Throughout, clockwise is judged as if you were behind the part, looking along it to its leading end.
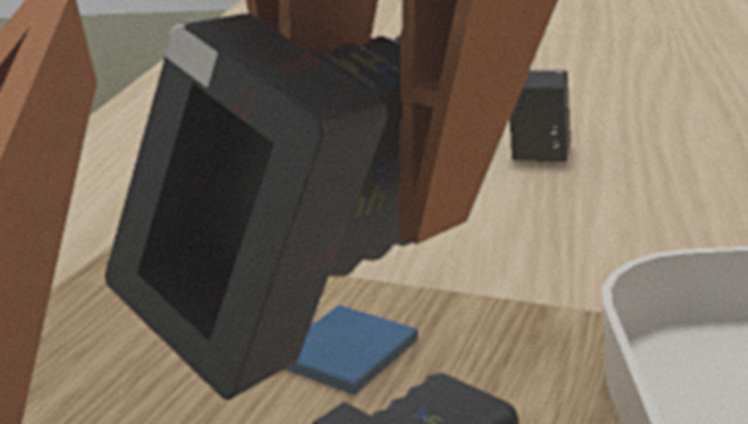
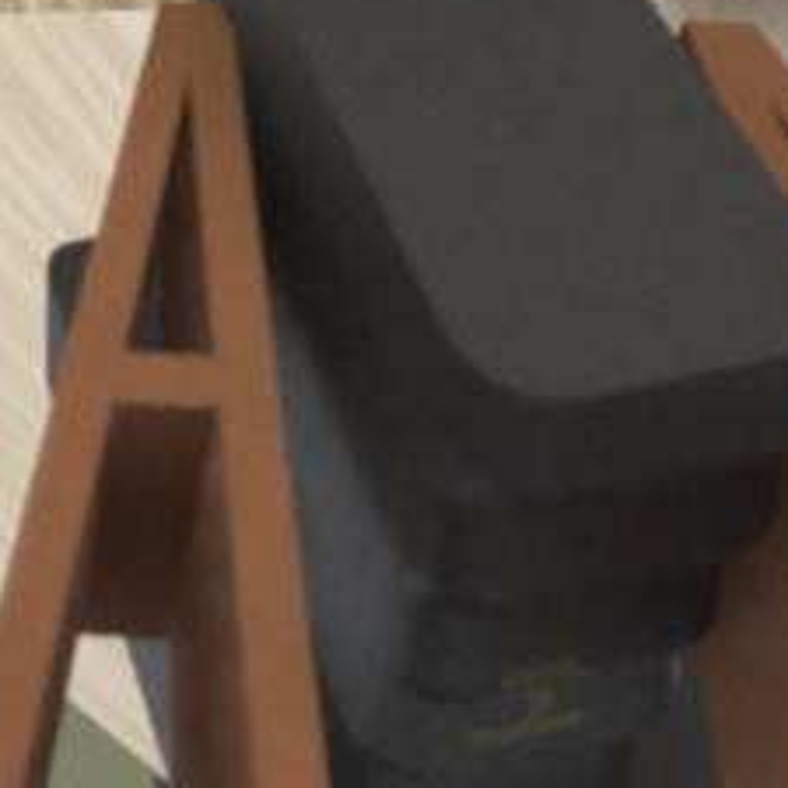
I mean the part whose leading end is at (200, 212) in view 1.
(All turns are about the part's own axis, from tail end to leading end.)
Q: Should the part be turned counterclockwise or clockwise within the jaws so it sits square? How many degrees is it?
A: 15° clockwise
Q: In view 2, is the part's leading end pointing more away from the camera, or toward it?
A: Away
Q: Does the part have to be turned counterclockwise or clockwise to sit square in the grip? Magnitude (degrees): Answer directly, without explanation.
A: 15° clockwise
